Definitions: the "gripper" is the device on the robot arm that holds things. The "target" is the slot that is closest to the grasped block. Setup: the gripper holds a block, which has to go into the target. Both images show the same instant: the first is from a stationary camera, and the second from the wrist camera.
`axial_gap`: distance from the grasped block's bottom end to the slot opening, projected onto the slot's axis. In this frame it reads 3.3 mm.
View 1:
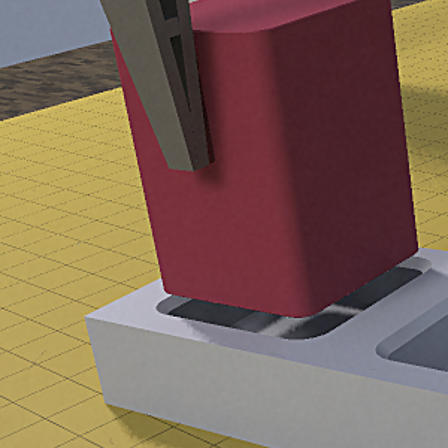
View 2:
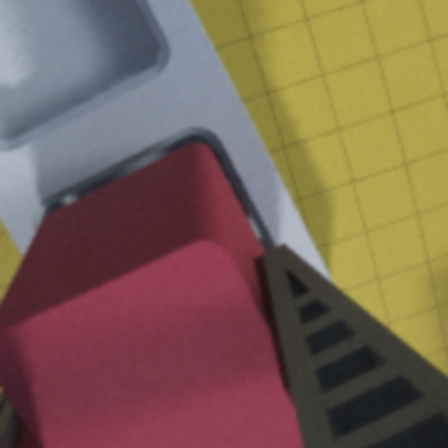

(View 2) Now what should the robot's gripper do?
It's lined up and straight, so push it straight in.
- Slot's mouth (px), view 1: (295, 285)
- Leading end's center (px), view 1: (292, 270)
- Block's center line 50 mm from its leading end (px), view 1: (254, 26)
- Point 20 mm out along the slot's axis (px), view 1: (280, 193)
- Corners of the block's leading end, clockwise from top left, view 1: (156, 292), (281, 228), (425, 248), (306, 321)
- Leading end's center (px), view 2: (162, 259)
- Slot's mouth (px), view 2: (162, 253)
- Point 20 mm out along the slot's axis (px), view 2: (160, 293)
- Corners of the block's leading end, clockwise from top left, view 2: (33, 220), (203, 135), (287, 294), (125, 368)
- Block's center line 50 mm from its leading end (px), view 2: (155, 386)
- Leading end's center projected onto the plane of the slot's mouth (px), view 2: (162, 253)
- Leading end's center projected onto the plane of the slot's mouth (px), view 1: (295, 285)
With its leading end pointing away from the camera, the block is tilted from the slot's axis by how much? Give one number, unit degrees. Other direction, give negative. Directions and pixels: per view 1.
0
